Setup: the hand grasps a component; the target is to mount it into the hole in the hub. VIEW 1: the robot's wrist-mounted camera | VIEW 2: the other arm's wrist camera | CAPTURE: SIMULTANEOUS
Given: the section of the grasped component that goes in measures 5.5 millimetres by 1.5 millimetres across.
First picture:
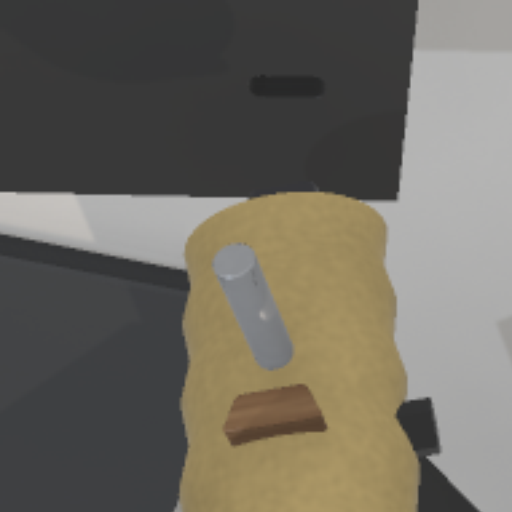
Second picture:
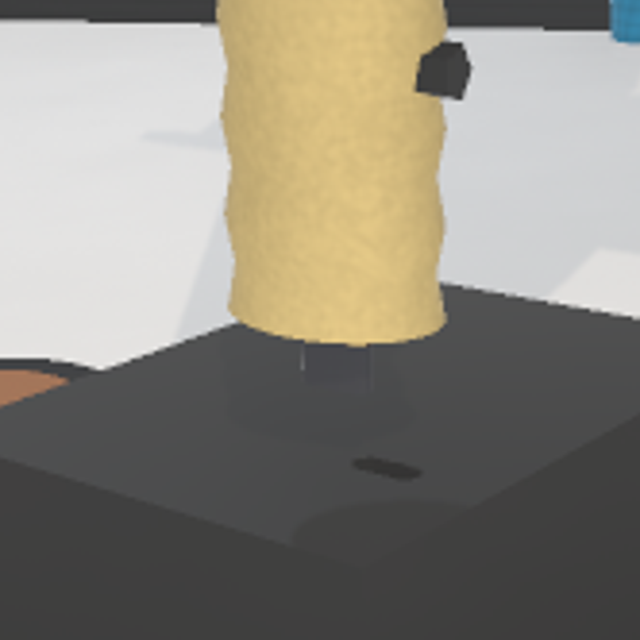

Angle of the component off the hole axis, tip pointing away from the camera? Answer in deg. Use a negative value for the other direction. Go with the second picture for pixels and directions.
+3
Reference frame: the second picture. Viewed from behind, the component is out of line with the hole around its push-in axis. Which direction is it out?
Counterclockwise
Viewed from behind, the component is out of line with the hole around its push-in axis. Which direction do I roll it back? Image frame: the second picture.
Clockwise
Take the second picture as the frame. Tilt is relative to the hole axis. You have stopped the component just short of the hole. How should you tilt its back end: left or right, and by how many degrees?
Left, 3°
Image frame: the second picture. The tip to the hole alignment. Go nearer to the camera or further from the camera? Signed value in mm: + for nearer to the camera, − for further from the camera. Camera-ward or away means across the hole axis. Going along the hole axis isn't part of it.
-3.0
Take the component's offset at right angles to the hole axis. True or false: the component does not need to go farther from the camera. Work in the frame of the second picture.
False
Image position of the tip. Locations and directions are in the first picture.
[282, 191]
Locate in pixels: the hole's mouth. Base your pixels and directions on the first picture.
[287, 87]
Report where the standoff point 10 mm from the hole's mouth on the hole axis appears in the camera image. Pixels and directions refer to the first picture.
[282, 176]
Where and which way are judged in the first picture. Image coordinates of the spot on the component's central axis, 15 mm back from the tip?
[291, 347]
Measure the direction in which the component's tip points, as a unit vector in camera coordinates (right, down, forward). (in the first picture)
[-0.08, -0.75, 0.66]
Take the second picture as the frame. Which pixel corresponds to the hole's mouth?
[386, 467]
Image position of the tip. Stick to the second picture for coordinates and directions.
[337, 386]
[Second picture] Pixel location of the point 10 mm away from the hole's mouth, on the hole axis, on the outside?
[377, 337]
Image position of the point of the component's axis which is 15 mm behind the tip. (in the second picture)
[334, 178]
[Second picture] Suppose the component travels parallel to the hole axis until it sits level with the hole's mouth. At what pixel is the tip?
[345, 487]
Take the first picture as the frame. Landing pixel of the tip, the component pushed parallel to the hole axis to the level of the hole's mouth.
[286, 125]
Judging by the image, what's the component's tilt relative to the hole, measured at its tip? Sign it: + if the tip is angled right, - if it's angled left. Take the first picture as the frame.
-4°
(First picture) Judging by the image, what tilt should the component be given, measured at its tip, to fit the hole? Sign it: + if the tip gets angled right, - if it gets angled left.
4°
